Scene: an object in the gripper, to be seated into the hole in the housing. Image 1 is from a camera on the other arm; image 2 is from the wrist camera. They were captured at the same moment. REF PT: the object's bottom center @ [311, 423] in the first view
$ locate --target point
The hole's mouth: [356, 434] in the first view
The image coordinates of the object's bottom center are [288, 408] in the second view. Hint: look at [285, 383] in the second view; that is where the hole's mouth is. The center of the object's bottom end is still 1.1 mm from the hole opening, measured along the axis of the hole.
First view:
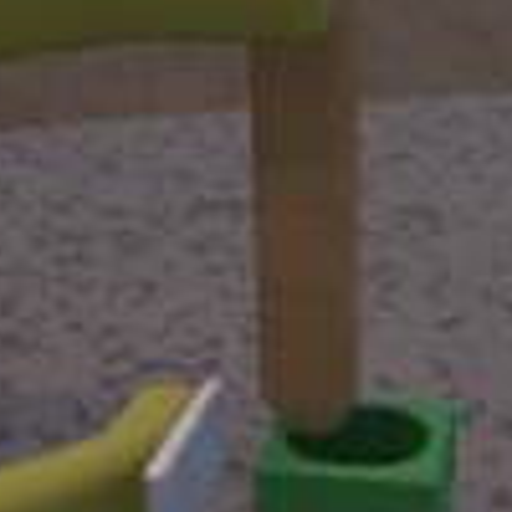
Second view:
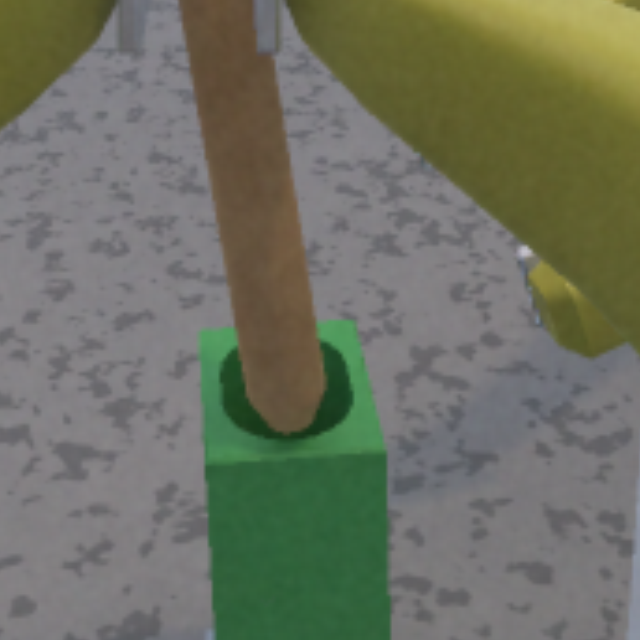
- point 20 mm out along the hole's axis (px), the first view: [352, 285]
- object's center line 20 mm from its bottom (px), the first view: [307, 266]
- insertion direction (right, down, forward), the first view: [0.01, 0.87, 0.49]
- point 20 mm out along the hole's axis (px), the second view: [278, 207]
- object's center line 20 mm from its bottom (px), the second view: [258, 228]
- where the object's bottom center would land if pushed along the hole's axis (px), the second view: [289, 418]
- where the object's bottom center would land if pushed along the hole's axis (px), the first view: [311, 430]

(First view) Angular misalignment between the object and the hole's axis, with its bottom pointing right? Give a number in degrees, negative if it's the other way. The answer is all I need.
-1

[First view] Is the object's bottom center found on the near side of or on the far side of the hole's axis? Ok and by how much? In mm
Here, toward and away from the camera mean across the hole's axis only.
1 mm to the far side

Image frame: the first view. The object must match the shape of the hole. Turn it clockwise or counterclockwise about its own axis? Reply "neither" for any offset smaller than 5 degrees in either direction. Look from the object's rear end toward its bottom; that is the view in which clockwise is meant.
neither

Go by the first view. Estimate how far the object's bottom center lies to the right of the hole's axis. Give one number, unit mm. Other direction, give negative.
-5

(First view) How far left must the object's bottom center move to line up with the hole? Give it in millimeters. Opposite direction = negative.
-5

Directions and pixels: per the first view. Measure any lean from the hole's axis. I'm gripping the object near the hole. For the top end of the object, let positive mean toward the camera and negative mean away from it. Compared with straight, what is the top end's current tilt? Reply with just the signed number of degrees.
-6

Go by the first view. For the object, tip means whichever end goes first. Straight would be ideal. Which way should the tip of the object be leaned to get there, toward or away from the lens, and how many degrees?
Away from the lens, 6°
